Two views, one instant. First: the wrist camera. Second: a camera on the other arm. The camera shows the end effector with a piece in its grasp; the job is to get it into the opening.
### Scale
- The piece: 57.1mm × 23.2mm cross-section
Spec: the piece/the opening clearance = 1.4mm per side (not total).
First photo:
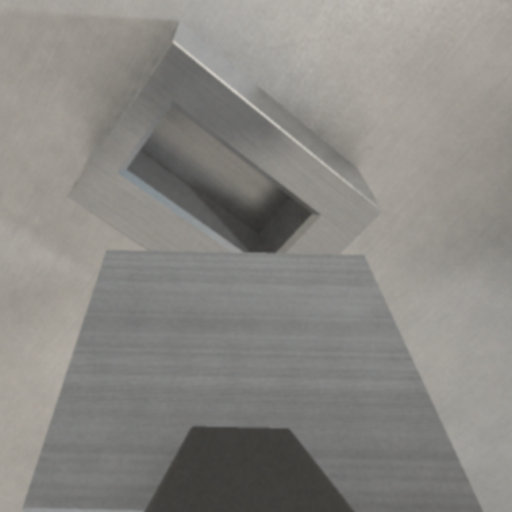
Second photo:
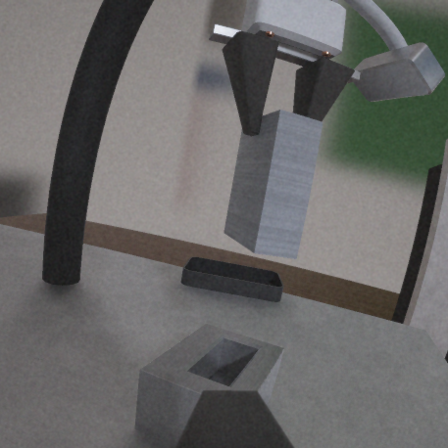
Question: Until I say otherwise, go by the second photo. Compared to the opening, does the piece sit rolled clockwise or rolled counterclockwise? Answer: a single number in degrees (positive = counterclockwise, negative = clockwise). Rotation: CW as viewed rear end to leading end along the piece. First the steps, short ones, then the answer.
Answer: Across its leading end, its midline runs from (236, 241) to (274, 247)
Matched to the opening, that would run from (237, 239) to (276, 249)
So it's rolled about 36° counterclockwise
Final answer: 36
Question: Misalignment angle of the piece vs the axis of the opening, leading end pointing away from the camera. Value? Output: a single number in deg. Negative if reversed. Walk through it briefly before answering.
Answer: If it were straight, the piece would be seen about 82° from end-on
It's seen about 82° from end-on
Its rear end leans 82 - 82 = 0°
Final answer: 0
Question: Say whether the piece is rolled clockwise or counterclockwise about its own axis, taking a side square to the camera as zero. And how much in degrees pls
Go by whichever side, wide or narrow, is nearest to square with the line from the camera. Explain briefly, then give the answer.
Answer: Across its leading end, its midline runs from (236, 241) to (274, 247)
Square to the camera, that would run from (236, 240) to (276, 248)
So it's rolled about 22° counterclockwise
Final answer: 22° counterclockwise
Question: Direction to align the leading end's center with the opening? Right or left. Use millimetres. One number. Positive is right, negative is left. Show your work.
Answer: Leading end at (256, 244), opening at (226, 356)
Gap along the axis ≈ 72.1 mm
Pushed straight in, it lands at (232, 358)
Its miss has a component of 6.2 px right
Scale that way ≈ 1.61 px/mm
Offset = 6.2 / 1.61 = 3.9 mm
Final answer: -3.9
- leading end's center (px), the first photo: (232, 296)
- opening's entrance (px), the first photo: (221, 194)
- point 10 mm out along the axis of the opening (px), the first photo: (221, 205)
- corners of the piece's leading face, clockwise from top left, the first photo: (106, 249), (364, 254), (348, 340), (113, 335)
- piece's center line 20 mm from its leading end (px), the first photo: (235, 347)
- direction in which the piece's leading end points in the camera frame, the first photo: [0.02, -0.54, 0.84]
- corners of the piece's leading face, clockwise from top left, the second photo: (223, 232), (257, 237), (296, 259), (254, 253)
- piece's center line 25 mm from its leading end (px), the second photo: (264, 200)
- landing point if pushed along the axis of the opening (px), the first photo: (226, 184)
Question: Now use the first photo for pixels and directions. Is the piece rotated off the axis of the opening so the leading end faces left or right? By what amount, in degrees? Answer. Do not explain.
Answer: 0°
